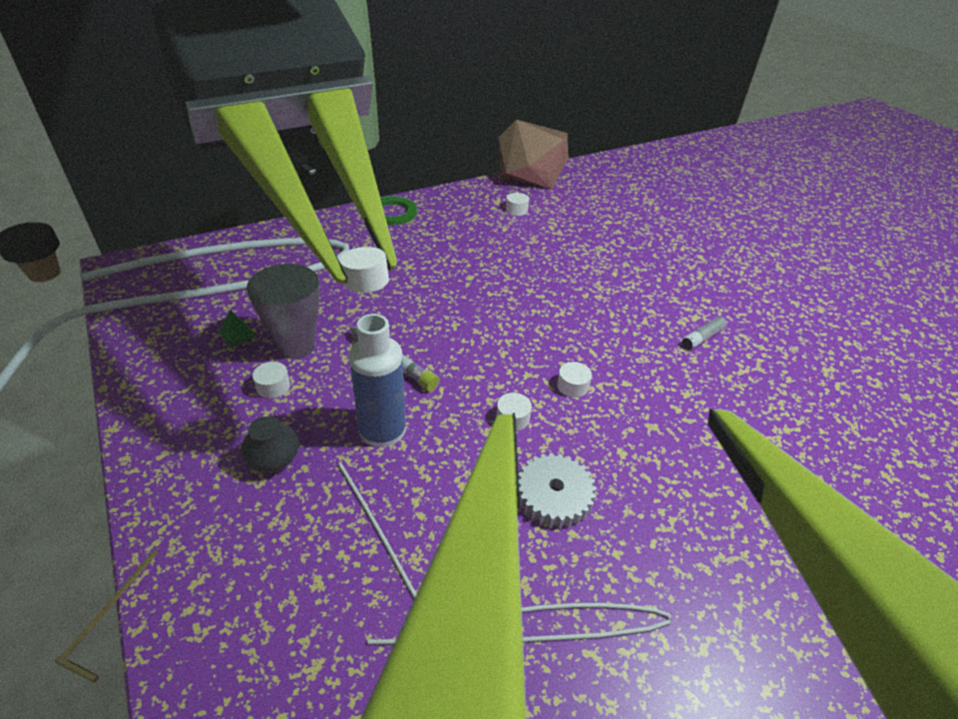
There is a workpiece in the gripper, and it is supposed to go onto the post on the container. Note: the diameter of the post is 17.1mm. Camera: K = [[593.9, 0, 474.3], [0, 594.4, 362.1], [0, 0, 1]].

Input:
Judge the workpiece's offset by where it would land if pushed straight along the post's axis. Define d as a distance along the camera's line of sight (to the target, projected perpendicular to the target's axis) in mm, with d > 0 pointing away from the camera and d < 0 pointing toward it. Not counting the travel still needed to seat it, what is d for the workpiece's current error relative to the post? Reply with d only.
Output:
-8.2
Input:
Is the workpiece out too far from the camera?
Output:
No
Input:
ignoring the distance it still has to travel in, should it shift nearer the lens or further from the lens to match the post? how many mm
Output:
further from the lens, 8.2 mm
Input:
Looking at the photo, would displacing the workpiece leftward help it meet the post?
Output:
No
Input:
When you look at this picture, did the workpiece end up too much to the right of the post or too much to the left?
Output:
left
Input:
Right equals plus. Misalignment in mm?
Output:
-1.1 mm
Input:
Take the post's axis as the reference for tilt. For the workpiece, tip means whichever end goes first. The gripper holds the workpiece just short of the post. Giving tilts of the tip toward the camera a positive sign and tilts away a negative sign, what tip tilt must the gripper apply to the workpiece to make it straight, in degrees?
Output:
-6°
